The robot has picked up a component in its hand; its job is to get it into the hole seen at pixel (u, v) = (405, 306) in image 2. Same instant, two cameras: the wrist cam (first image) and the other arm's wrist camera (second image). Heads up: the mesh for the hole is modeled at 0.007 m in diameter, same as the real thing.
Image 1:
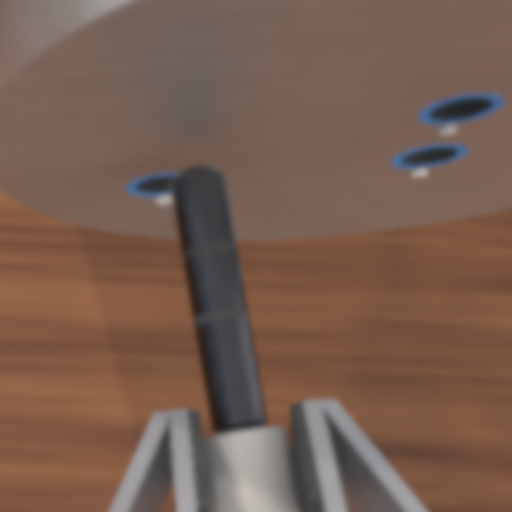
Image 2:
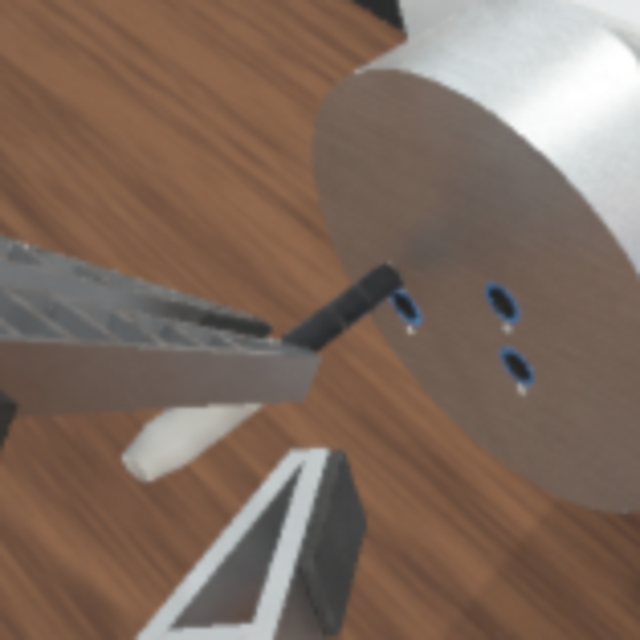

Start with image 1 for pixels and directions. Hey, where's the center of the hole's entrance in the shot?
(163, 184)

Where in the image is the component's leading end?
(195, 171)

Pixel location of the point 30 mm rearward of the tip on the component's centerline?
(241, 434)

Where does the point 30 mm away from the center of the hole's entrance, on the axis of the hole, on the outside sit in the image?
(191, 428)

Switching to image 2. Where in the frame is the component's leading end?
(394, 273)

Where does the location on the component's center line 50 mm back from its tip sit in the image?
(198, 420)

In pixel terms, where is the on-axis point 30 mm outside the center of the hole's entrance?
(291, 387)

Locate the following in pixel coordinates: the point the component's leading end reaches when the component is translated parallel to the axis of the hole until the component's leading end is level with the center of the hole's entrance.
(403, 267)

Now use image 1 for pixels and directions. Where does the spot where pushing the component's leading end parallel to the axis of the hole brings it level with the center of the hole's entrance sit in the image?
(193, 150)

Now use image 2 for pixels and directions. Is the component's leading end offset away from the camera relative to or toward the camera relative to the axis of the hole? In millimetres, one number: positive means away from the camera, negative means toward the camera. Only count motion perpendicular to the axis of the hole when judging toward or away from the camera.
-10.5

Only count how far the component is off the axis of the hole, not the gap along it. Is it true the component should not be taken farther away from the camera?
No

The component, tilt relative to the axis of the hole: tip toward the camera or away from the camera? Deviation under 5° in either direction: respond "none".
none

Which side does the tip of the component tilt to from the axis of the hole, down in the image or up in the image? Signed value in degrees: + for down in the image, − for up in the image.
-2

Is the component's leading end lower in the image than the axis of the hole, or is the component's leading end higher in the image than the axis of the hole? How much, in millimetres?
Higher, 6.7 mm

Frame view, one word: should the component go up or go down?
down
